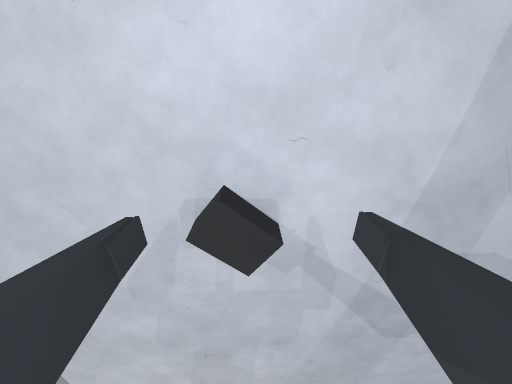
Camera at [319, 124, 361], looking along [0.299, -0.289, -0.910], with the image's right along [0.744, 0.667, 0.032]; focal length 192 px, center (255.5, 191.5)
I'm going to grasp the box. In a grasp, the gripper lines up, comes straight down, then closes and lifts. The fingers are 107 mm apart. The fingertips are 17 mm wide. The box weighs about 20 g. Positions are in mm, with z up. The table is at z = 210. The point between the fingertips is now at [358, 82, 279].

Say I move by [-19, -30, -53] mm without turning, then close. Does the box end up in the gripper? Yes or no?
No

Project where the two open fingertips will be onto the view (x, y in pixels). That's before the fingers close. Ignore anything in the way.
[136, 199] and [275, 197]

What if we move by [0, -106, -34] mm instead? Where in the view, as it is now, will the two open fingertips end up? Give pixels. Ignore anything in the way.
[100, 286] and [231, 282]

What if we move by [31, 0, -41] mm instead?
[209, 219] and [352, 216]
